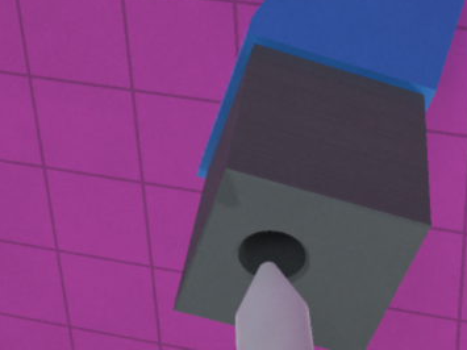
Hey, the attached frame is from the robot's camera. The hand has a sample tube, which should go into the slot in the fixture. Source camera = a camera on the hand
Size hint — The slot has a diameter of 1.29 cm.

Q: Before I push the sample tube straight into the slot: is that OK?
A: No. Tilt the sample tube's tail end 10.0° left and 3.2° away from the camera, pivoting on its leading end. Shift the sample tube 0.0072 m away from the camera. Then guide it straight in.
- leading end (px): [267, 268]
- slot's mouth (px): [271, 259]
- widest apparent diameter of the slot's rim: 68 px
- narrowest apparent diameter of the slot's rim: 49 px
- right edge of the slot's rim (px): [305, 263]
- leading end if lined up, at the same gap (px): [265, 297]
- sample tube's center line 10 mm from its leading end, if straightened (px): [261, 314]
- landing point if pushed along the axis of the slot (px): [273, 231]
